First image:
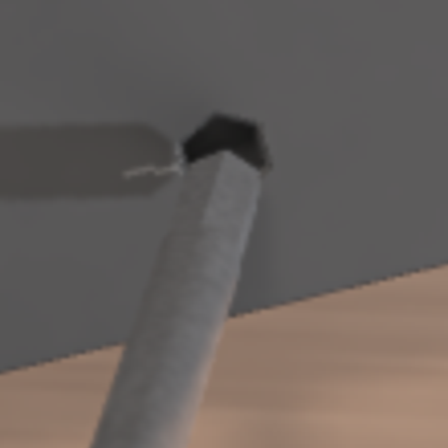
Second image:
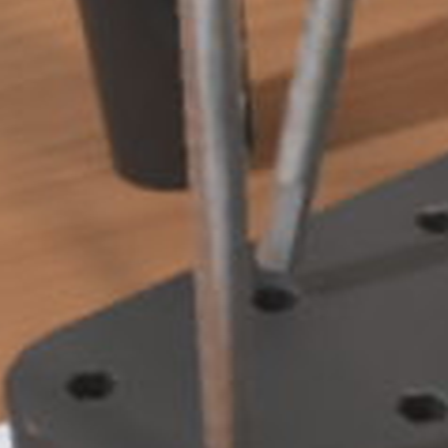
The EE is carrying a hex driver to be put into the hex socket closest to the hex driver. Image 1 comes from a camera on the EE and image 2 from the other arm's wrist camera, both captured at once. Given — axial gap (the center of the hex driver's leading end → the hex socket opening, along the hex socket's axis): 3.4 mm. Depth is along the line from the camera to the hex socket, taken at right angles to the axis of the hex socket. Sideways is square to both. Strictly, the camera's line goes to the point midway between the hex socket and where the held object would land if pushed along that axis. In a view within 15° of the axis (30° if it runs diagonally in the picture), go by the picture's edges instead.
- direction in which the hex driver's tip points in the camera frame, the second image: [-0.16, 0.88, 0.45]
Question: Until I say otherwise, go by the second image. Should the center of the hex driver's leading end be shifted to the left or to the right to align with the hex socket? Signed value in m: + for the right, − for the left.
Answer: -0.0003
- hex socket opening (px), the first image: (224, 156)
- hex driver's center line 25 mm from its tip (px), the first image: (157, 388)
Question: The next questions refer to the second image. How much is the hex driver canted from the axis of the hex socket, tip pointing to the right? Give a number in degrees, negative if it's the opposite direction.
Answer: -12
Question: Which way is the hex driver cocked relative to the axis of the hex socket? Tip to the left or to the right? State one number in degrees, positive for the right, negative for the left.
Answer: -12
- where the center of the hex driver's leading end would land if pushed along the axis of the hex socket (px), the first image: (215, 162)
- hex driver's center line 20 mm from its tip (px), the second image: (315, 83)
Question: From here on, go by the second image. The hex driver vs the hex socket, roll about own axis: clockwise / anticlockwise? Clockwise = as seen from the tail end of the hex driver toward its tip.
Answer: clockwise
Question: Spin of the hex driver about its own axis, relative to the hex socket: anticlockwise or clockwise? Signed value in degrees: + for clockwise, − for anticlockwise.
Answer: 16
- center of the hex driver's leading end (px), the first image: (223, 183)
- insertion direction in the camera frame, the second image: [0.06, 0.80, 0.60]
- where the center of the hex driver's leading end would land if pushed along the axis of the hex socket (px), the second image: (277, 294)
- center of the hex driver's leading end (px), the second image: (276, 266)
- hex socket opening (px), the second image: (274, 297)
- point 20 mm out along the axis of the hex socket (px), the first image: (276, 289)
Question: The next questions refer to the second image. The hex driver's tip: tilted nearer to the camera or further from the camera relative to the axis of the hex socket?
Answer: nearer
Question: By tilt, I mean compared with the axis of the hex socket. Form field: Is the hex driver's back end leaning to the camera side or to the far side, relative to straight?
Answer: The back end leans 10° to the far side.
